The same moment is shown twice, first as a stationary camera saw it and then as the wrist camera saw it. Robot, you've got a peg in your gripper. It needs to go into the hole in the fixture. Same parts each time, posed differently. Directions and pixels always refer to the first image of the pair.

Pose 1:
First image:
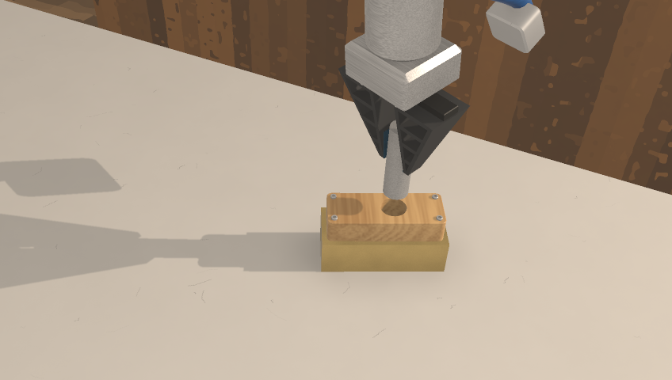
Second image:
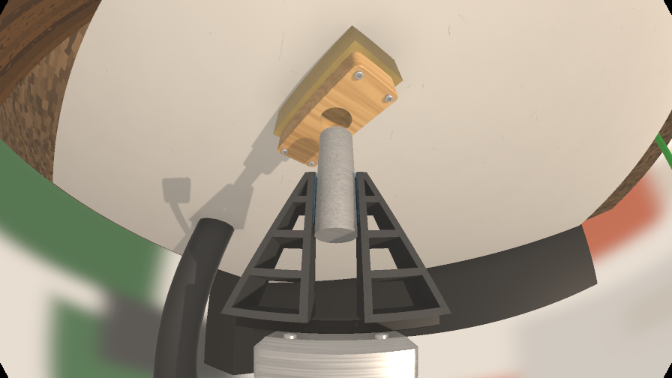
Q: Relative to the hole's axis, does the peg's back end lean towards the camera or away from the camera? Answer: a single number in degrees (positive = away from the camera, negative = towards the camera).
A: 0
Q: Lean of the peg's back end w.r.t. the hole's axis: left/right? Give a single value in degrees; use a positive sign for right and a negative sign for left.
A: 0
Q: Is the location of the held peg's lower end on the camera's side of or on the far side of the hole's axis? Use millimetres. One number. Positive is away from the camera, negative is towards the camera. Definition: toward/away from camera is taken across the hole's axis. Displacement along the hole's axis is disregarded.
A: 0.0
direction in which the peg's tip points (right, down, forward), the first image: [-0.04, 0.75, 0.66]

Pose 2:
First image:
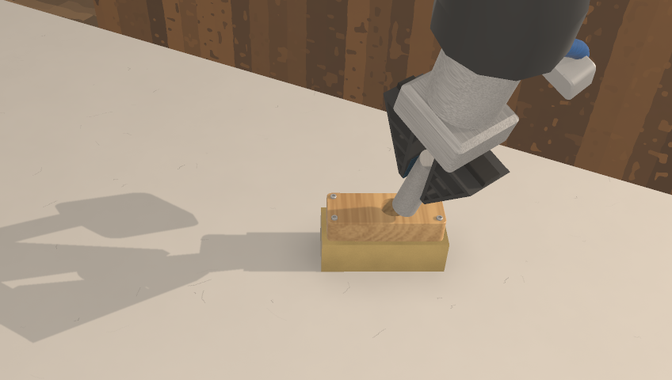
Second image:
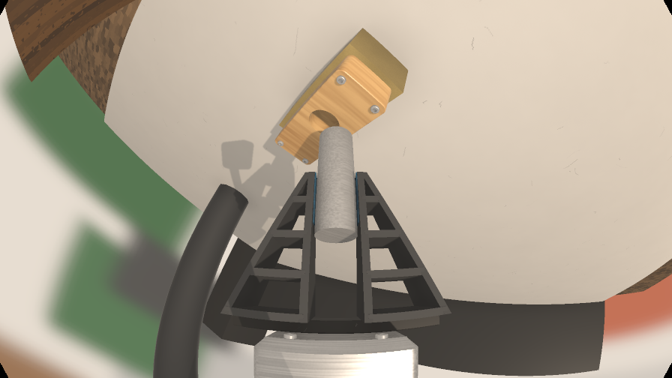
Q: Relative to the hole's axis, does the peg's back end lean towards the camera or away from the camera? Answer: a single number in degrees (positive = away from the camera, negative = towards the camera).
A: -13
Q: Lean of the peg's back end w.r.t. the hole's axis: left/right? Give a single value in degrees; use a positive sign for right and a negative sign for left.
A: +14
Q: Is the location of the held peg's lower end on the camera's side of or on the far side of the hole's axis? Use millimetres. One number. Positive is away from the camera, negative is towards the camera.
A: -8.5
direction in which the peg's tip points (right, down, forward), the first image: [-0.24, 0.54, 0.80]

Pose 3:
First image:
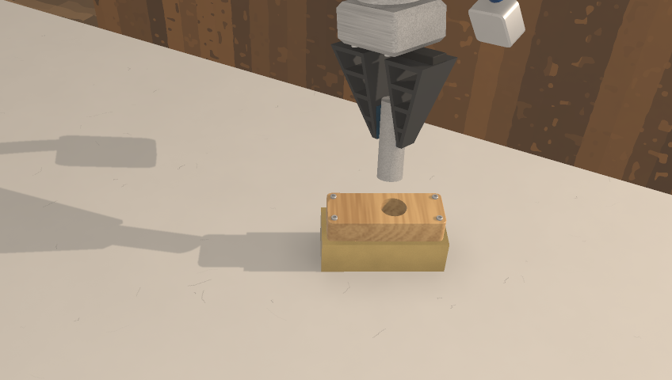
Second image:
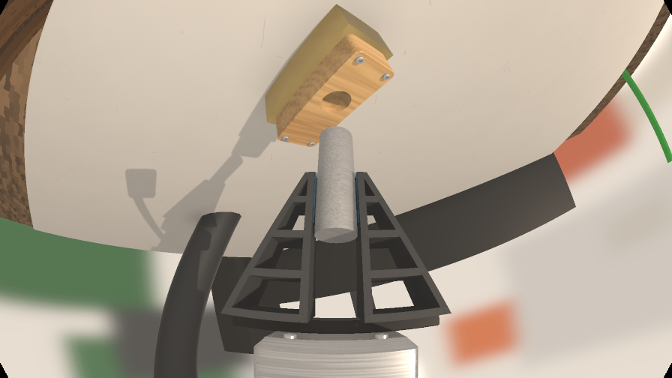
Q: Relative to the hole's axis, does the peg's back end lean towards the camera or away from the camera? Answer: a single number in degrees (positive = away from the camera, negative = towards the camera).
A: +17
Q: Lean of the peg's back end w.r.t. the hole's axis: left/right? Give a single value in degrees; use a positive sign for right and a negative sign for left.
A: -3
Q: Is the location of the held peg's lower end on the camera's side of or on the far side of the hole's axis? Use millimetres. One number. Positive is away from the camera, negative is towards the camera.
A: +3.7
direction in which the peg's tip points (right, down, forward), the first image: [-0.03, 0.92, 0.40]

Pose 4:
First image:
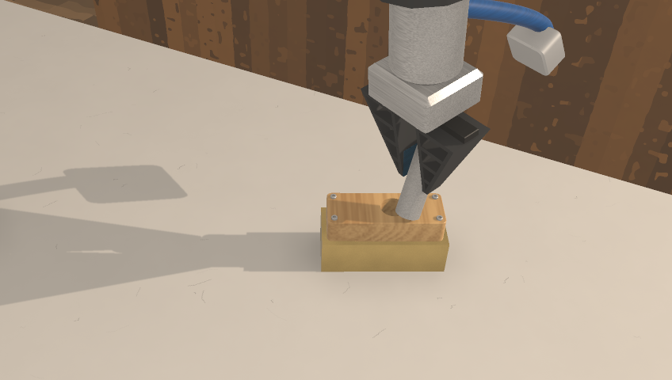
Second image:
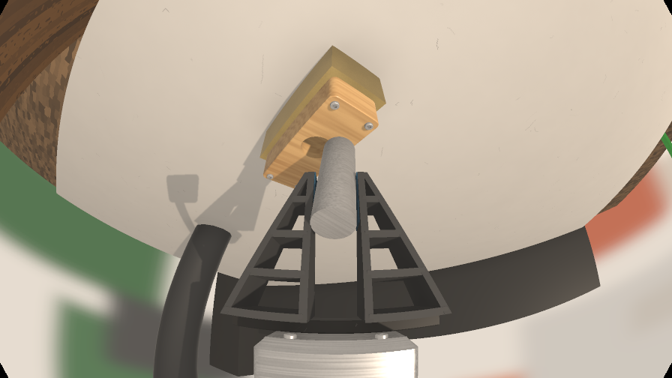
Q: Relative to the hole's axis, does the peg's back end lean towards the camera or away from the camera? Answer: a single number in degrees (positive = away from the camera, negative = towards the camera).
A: +16
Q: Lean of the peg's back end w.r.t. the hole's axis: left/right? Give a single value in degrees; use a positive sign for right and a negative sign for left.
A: +10
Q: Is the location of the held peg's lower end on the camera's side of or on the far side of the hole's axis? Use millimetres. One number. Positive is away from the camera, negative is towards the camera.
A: -9.0
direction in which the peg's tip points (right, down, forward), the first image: [-0.25, 0.86, 0.44]
